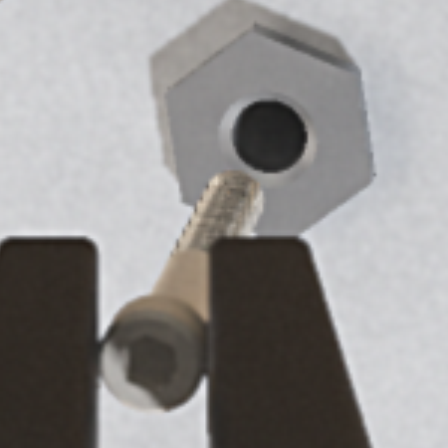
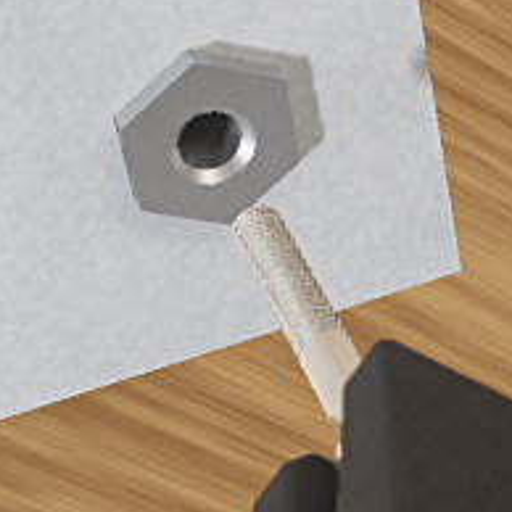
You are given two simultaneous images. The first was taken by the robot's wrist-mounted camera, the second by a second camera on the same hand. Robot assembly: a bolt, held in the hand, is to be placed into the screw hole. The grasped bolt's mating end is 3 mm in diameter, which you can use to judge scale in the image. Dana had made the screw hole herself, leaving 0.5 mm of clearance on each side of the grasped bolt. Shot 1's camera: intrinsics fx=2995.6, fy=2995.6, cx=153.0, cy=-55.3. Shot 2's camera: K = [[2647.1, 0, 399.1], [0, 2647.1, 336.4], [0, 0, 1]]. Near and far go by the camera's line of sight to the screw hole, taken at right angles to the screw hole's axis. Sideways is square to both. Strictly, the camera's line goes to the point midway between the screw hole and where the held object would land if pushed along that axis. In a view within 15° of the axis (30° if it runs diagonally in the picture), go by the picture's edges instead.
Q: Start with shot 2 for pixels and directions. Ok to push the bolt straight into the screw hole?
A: Yes. It's lined up and straight, so guide it straight in.
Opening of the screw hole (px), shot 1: (267, 139)
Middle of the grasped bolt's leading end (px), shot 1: (234, 197)
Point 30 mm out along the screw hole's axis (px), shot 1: (173, 325)
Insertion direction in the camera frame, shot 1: [0.17, -0.21, 0.96]
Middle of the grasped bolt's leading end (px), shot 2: (257, 226)
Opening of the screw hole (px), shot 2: (212, 145)
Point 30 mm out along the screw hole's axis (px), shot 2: (367, 433)
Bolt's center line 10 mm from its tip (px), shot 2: (309, 321)
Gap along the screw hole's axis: 9.9 mm
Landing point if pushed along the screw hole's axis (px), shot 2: (211, 140)
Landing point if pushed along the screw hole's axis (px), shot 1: (262, 143)
